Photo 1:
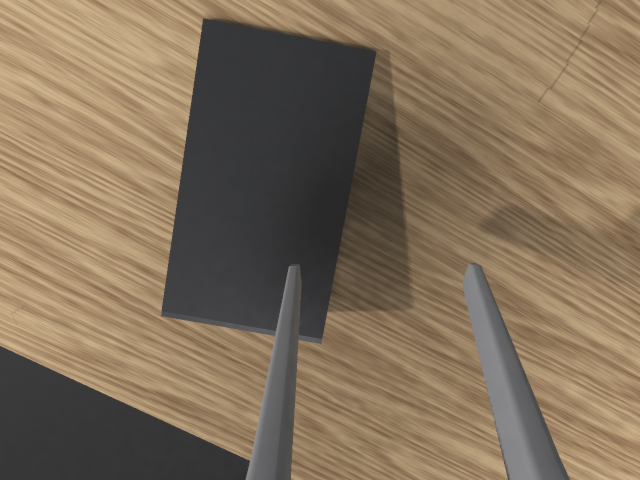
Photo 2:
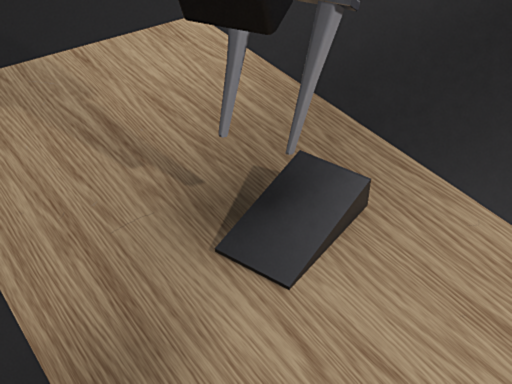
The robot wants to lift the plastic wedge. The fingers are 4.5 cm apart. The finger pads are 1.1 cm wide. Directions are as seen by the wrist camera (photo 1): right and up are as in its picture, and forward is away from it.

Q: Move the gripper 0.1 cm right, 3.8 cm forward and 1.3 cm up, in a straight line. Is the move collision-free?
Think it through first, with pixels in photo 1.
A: Path of the gripper's tip: (382, 273) to (370, 229)
Height above the table: 4.4 cm to 0.4 cm
After 2.5 cm, a finger hits the plastic wedge at (302, 251).
Answer: No
